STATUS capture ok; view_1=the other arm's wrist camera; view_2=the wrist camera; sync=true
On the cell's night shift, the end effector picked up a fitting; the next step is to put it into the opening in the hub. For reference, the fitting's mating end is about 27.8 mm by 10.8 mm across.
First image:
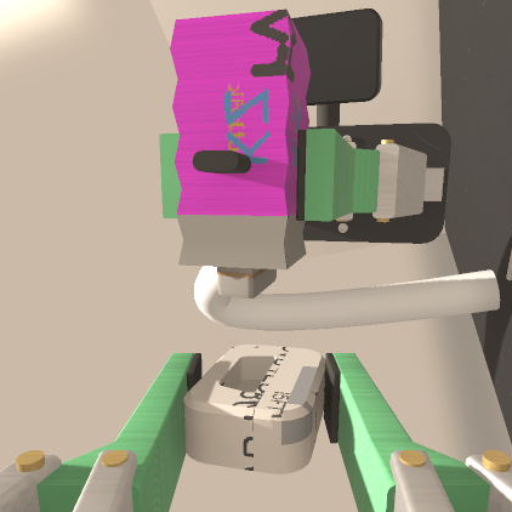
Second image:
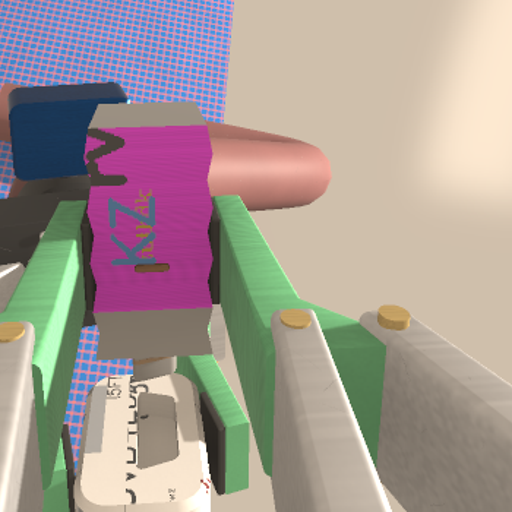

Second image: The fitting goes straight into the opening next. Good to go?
Yes. It's lined up and straight, so slide it straight in.
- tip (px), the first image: (248, 287)
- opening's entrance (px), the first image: (248, 371)
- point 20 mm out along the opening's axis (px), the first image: (248, 305)
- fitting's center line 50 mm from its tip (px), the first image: (247, 97)
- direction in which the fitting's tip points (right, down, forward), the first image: [0.00, 0.98, 0.22]
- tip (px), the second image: (154, 347)
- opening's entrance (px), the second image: (156, 426)
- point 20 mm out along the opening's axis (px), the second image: (154, 364)
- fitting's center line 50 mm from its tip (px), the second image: (149, 170)
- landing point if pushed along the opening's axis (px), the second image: (156, 426)
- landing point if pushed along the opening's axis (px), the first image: (248, 371)
